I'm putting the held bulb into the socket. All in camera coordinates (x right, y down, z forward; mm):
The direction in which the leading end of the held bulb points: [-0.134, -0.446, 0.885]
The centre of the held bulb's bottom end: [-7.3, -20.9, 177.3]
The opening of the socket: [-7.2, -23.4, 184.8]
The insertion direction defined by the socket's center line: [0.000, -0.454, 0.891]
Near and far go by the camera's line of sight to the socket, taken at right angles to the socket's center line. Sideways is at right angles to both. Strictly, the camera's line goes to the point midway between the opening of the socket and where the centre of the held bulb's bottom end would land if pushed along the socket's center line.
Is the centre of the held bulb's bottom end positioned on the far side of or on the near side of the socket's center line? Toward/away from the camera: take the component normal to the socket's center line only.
Near side

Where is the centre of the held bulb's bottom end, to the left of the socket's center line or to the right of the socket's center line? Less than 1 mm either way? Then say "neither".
neither

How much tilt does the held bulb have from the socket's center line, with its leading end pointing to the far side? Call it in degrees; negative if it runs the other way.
1.1

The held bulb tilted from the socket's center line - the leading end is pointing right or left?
Left
